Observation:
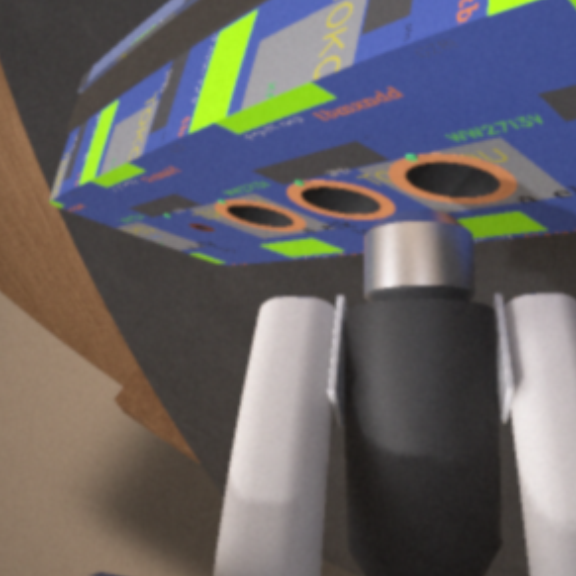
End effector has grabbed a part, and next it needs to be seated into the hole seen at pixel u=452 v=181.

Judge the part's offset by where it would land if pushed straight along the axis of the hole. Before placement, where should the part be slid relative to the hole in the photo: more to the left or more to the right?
It should be slid more to the right.
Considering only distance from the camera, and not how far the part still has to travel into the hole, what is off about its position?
It is too close to the camera
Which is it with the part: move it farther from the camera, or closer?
Move it farther from the camera, 13.0 mm.
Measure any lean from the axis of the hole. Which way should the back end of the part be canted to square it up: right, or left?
It should be canted left.
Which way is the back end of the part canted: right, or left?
It's canted right.
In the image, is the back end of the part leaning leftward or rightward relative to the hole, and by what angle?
Rightward, 7.5°
